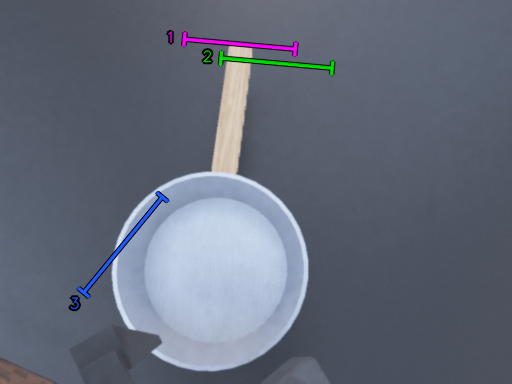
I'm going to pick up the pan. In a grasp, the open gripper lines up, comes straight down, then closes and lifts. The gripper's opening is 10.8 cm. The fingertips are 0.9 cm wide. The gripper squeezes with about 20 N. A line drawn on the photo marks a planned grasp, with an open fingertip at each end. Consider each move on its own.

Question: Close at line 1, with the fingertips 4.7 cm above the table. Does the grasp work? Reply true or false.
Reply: false

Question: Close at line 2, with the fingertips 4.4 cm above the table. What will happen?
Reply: It swings in the fingers, since they grip too far from its center of mass.
